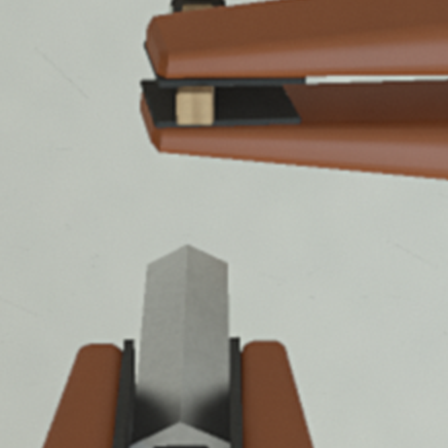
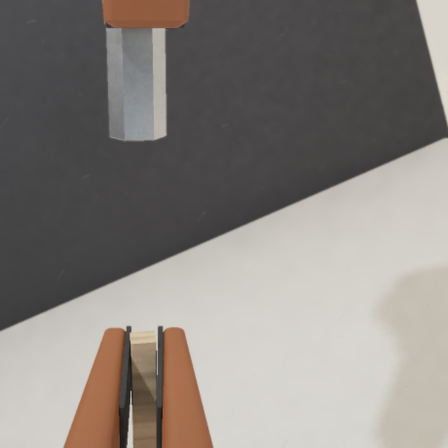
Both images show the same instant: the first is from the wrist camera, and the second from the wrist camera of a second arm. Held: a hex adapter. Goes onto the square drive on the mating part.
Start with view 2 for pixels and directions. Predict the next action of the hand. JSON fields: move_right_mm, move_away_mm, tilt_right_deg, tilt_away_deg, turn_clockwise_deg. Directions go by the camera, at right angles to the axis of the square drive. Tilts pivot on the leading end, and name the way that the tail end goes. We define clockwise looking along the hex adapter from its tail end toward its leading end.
{"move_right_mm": 0.2, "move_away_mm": 0.0, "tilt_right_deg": 0, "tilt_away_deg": 0, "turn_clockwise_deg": 0}
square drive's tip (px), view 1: (194, 109)
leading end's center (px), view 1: (188, 282)
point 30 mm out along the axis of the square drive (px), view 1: (191, 200)
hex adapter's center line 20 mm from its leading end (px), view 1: (184, 375)
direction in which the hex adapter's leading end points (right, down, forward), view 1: [-0.06, -0.36, 0.93]
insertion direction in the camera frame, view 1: [-0.06, -0.36, 0.93]
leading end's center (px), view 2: (138, 136)
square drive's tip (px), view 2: (142, 337)
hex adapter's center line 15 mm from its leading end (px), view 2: (136, 73)
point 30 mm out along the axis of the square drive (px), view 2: (140, 223)
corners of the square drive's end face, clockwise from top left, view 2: (129, 332), (154, 330), (156, 342), (130, 344)
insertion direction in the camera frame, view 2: [0.00, 0.98, 0.18]
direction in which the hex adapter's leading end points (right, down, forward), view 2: [0.00, 0.98, 0.18]
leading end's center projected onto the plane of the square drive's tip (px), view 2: (142, 337)
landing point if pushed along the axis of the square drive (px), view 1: (194, 110)
